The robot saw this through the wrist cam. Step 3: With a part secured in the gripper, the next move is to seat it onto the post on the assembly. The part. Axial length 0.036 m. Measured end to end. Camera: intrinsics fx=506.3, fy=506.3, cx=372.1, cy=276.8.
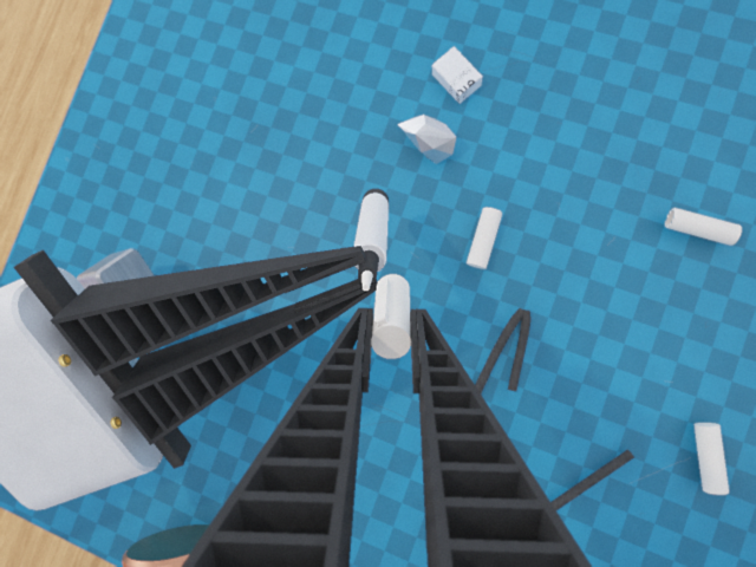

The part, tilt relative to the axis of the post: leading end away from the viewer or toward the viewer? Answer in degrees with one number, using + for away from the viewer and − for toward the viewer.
0.8
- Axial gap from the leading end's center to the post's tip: 0.0 cm
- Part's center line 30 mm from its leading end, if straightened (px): (392, 333)
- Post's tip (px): (365, 287)
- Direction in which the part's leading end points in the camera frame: [0.05, -0.43, 0.90]
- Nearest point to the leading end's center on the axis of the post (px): (365, 288)
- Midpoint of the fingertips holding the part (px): (391, 316)
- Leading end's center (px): (393, 288)
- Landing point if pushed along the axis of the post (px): (393, 288)
